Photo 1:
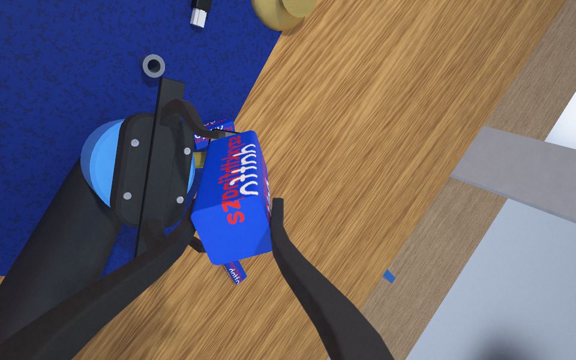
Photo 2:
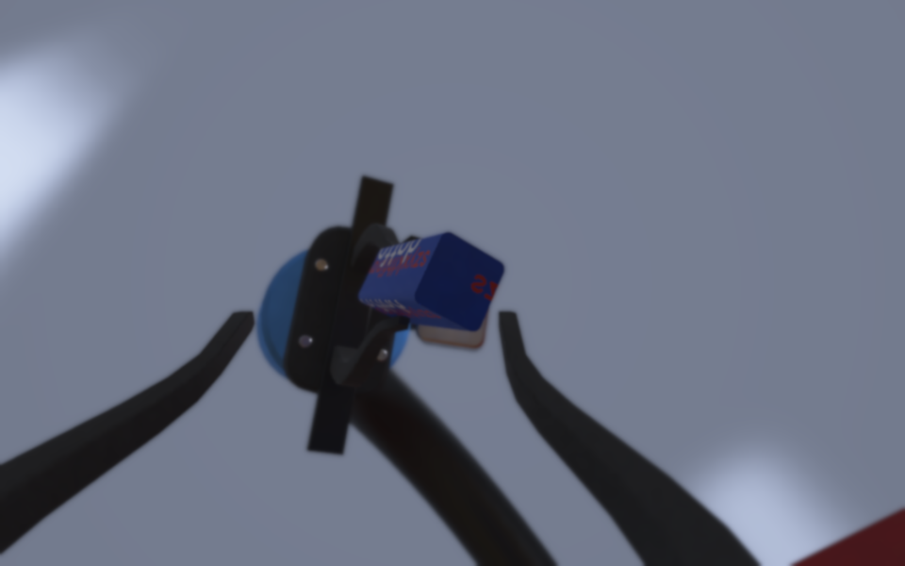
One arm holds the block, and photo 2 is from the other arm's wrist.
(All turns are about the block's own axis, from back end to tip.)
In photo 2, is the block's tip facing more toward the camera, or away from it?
toward
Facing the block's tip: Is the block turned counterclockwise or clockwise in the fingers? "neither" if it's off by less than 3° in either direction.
clockwise
